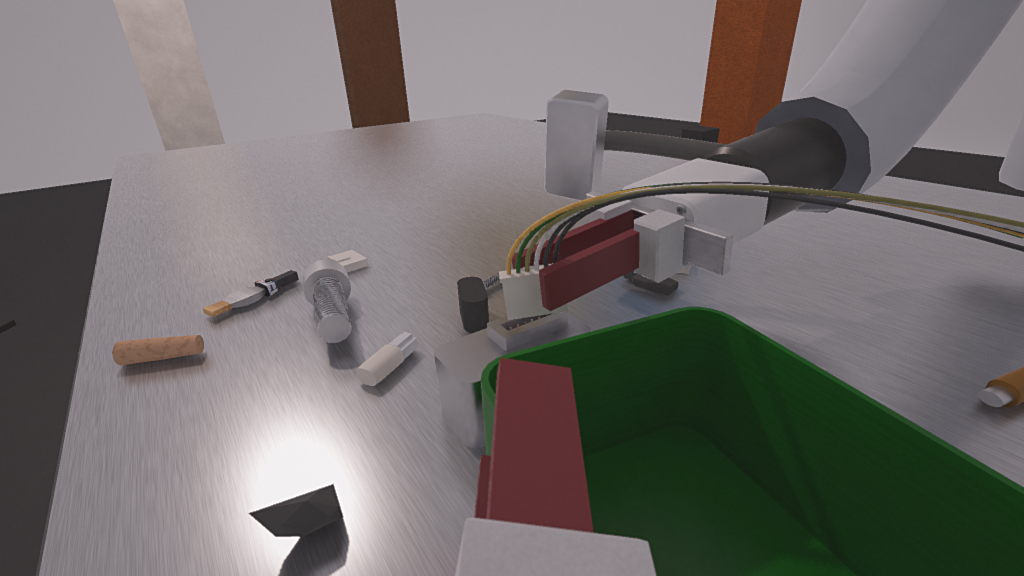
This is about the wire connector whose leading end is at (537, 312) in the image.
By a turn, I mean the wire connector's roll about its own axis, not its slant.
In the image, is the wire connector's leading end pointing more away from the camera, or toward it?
Away
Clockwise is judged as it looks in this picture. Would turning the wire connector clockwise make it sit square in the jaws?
No
